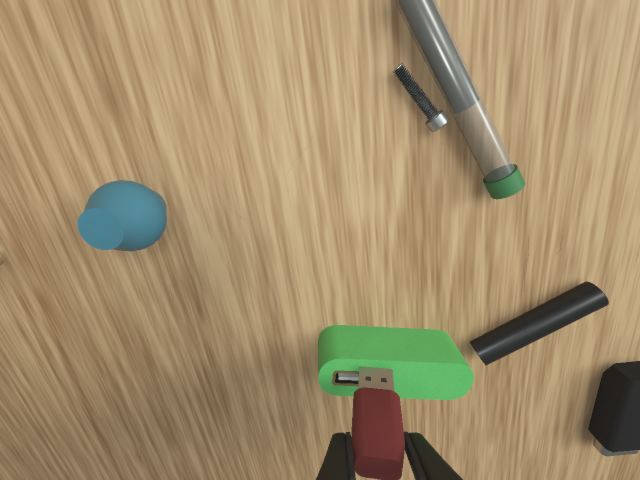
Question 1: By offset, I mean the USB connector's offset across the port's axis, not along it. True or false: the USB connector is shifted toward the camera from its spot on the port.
True
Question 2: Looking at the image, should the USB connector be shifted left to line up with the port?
Yes
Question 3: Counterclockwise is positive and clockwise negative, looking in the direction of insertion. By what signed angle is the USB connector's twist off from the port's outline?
+5°
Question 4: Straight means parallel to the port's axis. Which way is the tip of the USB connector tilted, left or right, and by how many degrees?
Right, 9 degrees
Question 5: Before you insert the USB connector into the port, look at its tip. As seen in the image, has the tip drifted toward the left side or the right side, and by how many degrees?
The right side, 9 degrees
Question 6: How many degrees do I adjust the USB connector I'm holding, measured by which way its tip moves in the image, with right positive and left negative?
-9°
